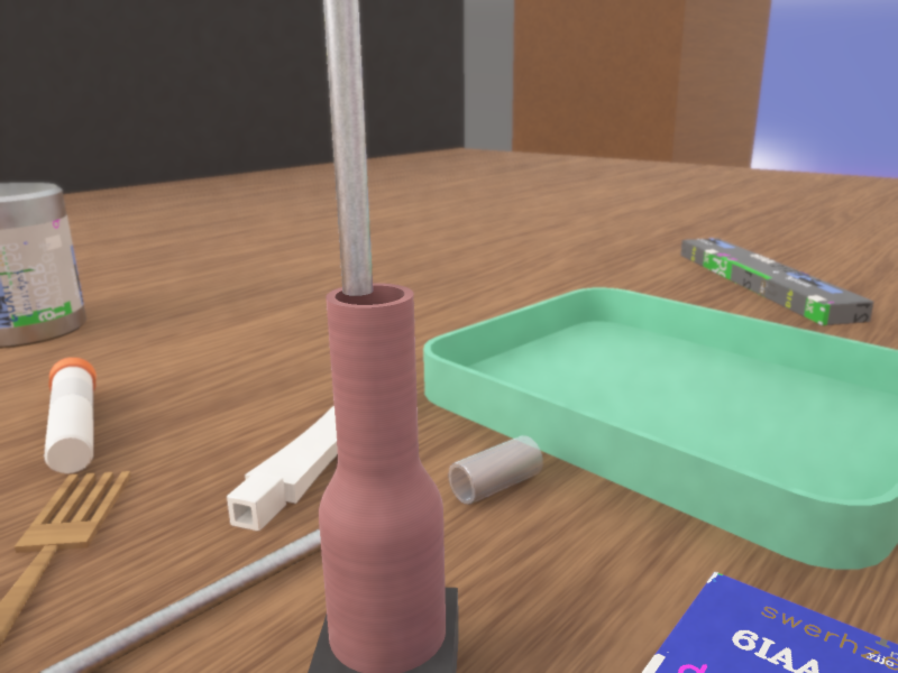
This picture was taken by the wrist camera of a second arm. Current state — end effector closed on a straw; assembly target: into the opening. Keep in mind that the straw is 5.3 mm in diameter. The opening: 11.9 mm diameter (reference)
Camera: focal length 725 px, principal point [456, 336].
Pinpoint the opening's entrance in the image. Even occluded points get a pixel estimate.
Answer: [370, 294]

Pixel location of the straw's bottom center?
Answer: [357, 291]

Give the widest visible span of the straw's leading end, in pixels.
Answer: 31 px

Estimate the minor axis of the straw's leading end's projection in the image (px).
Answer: 8 px

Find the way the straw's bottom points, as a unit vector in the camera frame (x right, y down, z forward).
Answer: [0.01, 0.94, 0.34]

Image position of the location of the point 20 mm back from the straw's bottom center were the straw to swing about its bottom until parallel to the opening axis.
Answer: [351, 173]

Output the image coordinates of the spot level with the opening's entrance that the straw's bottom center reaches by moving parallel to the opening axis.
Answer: [357, 292]

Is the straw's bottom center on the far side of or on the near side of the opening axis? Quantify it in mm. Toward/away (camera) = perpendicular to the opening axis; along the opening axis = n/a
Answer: Far side, 2.0 mm

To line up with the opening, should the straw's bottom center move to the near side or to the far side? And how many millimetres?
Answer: Near side, 2.0 mm
